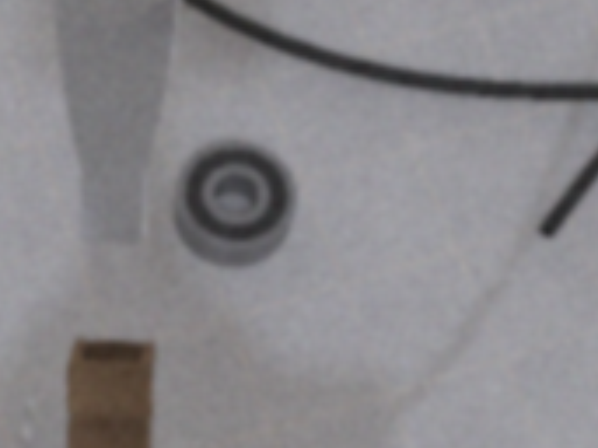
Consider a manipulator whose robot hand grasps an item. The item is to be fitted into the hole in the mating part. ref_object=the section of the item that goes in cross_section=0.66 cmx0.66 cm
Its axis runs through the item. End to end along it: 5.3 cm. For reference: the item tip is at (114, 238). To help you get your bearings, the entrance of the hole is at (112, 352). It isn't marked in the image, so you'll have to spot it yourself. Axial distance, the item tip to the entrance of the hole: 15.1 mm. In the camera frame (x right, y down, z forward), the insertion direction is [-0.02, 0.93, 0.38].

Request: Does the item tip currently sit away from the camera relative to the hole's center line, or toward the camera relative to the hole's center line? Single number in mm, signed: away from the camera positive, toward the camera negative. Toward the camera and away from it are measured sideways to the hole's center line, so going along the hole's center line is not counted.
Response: -6.8

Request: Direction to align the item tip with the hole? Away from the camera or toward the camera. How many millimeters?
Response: Away, 6.8 mm

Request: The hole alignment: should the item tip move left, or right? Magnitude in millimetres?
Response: 0.0 mm

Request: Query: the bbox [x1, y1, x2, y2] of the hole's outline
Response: [78, 341, 144, 363]

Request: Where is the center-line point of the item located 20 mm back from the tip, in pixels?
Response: (118, 44)

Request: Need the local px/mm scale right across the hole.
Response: 8.6

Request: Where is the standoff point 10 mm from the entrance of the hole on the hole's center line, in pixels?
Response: (113, 268)

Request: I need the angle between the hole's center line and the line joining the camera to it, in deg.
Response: 72 degrees

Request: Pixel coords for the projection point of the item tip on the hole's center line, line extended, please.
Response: (114, 224)

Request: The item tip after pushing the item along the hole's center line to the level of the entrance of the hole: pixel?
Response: (111, 370)
